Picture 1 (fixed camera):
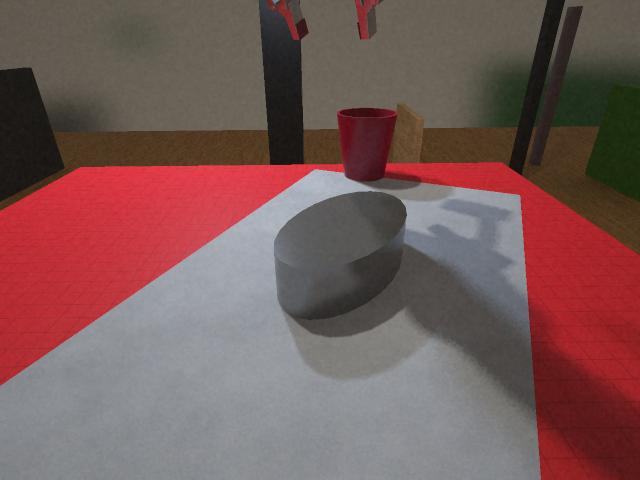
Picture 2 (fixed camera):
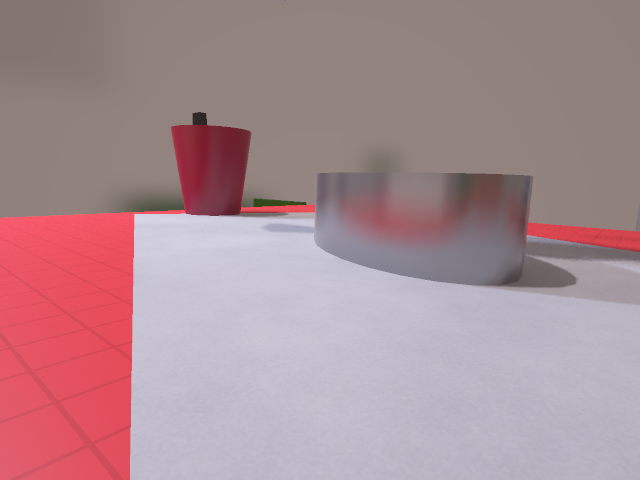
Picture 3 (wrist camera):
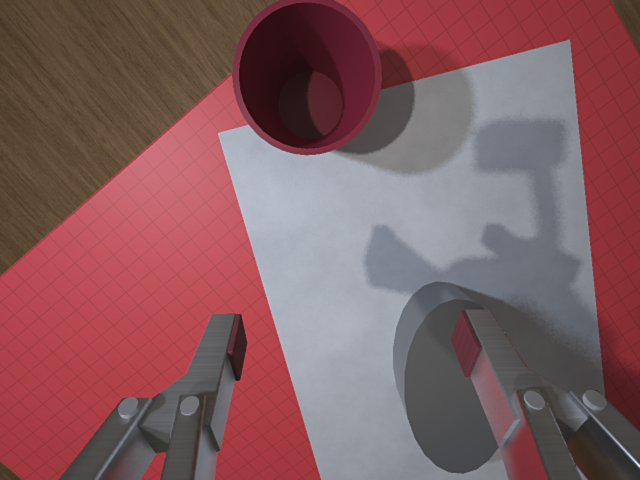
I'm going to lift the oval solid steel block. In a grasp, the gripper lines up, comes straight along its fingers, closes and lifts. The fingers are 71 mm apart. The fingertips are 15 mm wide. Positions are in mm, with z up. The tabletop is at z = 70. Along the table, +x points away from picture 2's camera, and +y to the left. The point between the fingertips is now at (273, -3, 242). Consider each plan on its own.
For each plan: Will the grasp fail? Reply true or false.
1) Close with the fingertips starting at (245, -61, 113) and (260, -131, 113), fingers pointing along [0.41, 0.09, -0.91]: true
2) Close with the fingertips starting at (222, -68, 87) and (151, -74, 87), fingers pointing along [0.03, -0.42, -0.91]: true
